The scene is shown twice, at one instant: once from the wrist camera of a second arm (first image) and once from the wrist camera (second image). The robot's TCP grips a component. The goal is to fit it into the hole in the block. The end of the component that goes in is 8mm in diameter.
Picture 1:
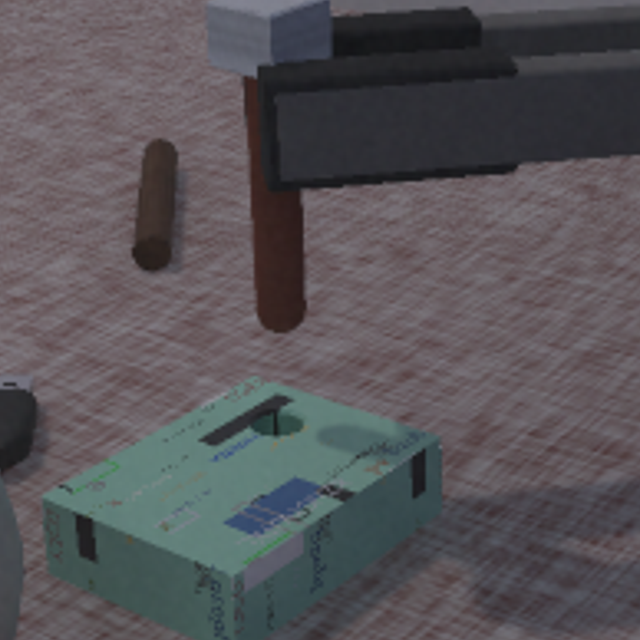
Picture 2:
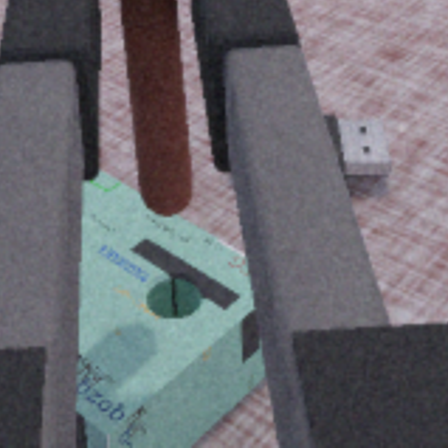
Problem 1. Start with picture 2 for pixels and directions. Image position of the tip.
[168, 210]
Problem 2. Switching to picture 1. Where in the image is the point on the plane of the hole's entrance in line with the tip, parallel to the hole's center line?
[285, 421]
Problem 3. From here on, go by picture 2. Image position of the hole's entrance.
[173, 295]
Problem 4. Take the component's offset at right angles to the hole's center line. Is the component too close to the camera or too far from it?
Too close
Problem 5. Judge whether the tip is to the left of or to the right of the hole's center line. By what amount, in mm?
Right, 0.1 mm
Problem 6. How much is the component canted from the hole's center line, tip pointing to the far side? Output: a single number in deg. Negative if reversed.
0
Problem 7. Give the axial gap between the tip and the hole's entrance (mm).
16.2 mm
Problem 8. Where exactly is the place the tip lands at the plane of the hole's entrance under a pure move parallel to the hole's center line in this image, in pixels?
[174, 301]
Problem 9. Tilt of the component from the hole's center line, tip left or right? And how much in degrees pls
Right, 2°
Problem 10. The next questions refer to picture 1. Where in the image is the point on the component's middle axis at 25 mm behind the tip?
[275, 184]
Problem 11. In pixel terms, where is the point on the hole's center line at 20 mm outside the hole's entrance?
[272, 310]
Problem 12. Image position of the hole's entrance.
[278, 422]
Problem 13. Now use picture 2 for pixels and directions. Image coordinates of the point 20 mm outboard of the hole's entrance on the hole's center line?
[165, 182]
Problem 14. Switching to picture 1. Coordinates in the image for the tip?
[281, 330]
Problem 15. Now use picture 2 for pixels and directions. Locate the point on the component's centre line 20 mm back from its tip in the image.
[156, 91]
